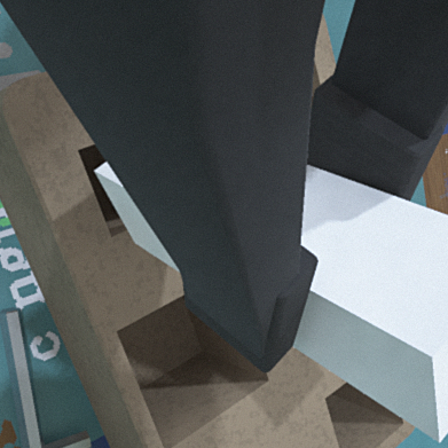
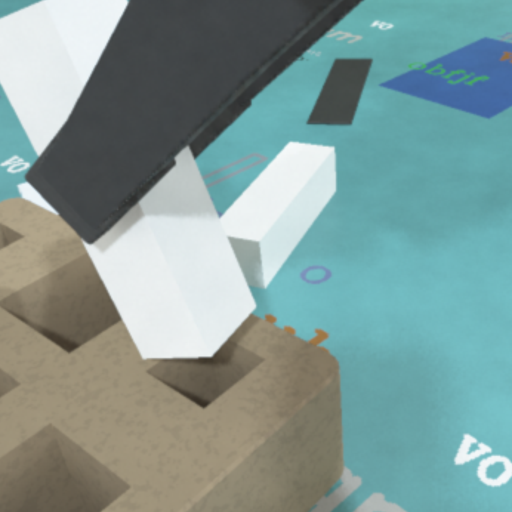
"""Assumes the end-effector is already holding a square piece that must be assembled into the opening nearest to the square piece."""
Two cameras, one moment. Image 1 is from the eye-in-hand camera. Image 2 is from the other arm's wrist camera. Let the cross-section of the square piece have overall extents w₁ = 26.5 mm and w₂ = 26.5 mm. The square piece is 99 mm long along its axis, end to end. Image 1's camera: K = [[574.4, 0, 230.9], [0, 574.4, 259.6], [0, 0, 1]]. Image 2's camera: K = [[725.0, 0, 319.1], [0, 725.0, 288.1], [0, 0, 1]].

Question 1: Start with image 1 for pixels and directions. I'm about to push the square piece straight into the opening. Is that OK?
Not yet. Swing the square piece's tail end 18° toward the top of the picture and 8° to the near side, pivoting on its tip. Turn it 15° clockwise, as seen from its tail end. Shift the square piece 0.08 cm toward the top of the picture and 0.06 cm to the far side. Then slide it straight in.
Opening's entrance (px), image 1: (134, 178)
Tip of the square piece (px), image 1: (152, 180)
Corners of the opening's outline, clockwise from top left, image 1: (77, 150), (157, 121), (185, 204), (111, 237)
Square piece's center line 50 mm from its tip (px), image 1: (277, 244)
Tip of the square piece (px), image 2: (200, 332)
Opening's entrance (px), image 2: (205, 365)
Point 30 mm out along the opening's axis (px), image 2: (191, 289)
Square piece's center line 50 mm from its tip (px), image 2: (130, 182)
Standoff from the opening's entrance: 1.28 cm
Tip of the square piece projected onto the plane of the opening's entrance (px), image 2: (206, 363)
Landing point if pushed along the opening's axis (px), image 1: (132, 181)
